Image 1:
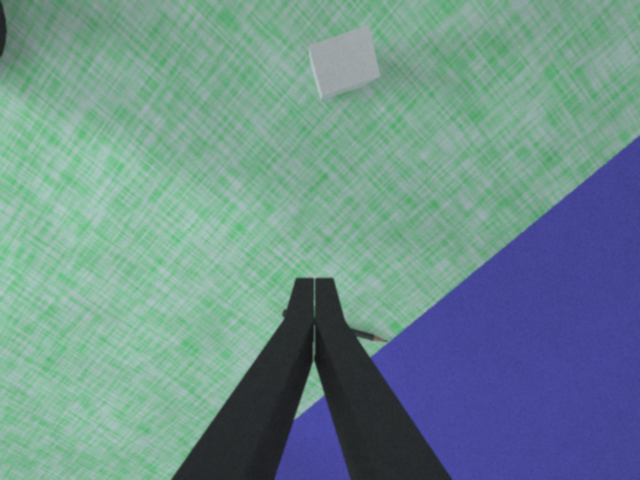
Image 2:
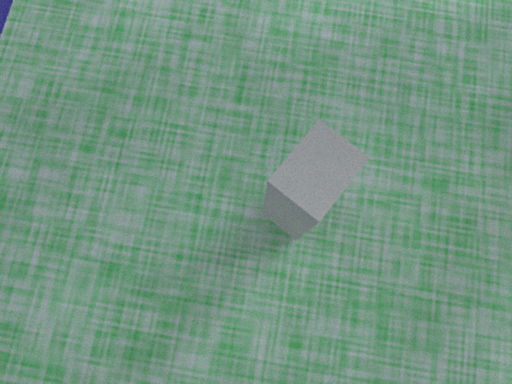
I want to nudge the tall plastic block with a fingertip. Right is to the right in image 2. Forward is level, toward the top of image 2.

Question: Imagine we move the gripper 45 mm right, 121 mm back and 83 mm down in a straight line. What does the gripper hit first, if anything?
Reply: Nothing
